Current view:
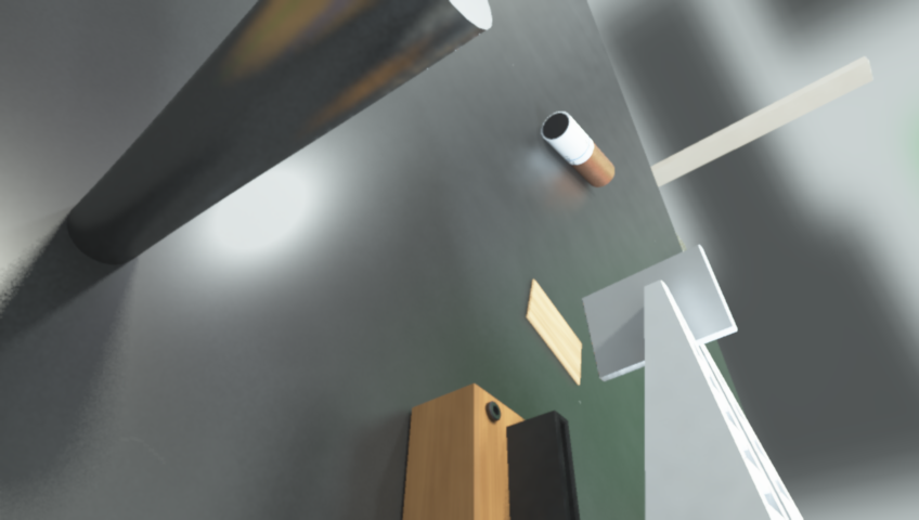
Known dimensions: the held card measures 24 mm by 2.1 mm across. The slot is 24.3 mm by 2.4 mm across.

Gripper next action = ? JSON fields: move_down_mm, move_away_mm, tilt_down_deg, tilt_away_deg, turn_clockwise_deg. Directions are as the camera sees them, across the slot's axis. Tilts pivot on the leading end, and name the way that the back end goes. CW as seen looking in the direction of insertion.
{"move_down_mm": 26.7, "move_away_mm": -18.7, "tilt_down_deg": 1, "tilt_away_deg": 0, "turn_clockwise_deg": 3}
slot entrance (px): [568, 472]
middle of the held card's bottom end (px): [591, 338]
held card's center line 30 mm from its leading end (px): [708, 288]
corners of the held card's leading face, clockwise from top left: [581, 298], [585, 302], [603, 381], [599, 378]
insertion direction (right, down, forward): [-0.79, 0.41, 0.45]
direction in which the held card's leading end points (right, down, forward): [-0.78, 0.44, 0.44]

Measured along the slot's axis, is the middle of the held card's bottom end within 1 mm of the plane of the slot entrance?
no
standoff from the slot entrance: 9.9 mm
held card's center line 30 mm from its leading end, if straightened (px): [710, 291]
